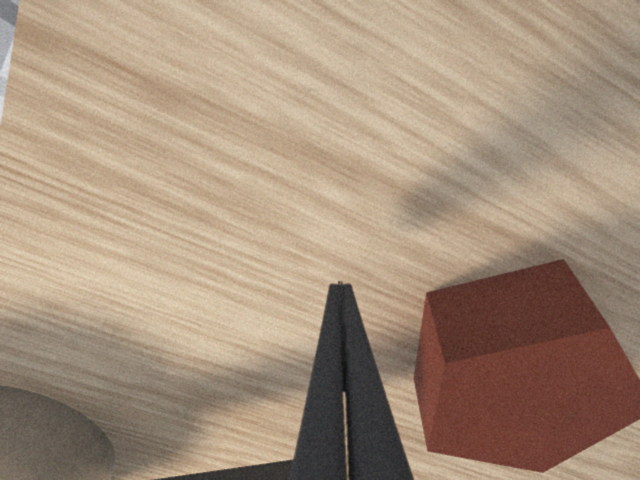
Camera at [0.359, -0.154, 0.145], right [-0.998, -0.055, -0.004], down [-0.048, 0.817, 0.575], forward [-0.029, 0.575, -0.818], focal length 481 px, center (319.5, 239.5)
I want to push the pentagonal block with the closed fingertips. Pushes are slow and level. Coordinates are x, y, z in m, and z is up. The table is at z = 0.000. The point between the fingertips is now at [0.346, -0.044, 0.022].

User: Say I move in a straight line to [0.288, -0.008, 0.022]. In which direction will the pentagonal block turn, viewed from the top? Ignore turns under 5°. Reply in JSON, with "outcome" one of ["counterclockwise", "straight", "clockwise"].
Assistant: {"outcome": "straight"}

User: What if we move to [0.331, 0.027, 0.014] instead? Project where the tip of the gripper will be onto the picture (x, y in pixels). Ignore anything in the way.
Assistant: [361, 405]
